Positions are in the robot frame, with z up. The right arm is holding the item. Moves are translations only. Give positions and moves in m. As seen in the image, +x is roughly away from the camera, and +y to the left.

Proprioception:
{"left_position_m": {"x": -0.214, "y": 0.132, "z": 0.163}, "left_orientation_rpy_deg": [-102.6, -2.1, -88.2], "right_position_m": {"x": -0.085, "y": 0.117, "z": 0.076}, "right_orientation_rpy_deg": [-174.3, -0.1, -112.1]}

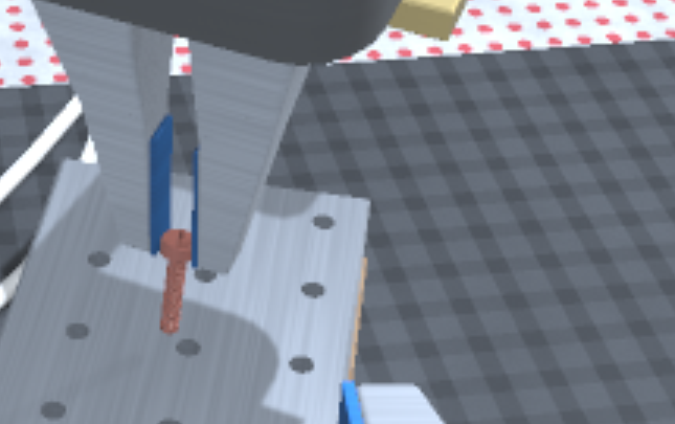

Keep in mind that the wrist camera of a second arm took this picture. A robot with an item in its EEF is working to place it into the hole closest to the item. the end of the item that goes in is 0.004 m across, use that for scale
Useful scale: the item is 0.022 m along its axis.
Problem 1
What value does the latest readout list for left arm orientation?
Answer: [-102.6, -2.1, -88.2]
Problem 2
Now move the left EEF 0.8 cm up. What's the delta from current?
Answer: {"x": 0.000, "y": 0.000, "z": 0.008}
